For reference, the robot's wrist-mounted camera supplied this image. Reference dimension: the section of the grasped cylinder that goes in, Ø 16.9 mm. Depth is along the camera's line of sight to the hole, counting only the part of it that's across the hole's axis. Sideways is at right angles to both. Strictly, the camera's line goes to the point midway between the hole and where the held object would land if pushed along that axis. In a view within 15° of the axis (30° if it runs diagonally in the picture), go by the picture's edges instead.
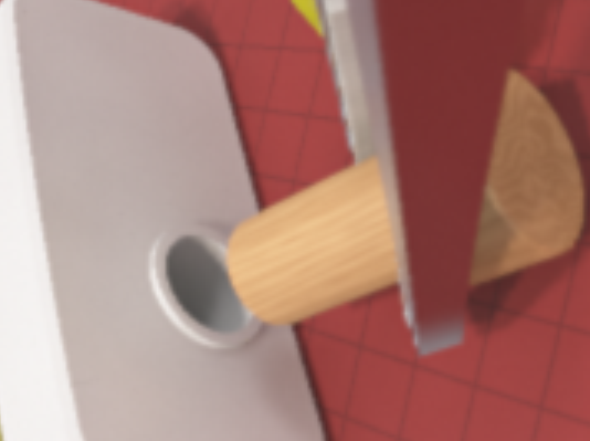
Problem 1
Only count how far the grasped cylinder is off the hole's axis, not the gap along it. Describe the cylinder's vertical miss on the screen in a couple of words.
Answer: Too far down
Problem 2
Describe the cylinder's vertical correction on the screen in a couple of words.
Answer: Move it up
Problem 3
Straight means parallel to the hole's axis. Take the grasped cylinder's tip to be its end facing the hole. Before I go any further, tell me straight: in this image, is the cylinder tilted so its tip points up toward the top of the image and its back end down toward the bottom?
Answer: Yes
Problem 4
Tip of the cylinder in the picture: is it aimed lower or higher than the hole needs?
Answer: higher
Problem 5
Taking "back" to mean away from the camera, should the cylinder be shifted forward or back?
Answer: back
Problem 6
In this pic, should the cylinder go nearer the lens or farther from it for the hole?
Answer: Farther
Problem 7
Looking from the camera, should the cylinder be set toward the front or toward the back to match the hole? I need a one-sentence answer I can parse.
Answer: It should be set toward the back.
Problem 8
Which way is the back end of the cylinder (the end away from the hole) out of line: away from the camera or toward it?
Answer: Toward it
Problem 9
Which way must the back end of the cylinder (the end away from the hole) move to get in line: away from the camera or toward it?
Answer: Away from the camera
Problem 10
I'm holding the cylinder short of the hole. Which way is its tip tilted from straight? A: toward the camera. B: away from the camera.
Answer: B
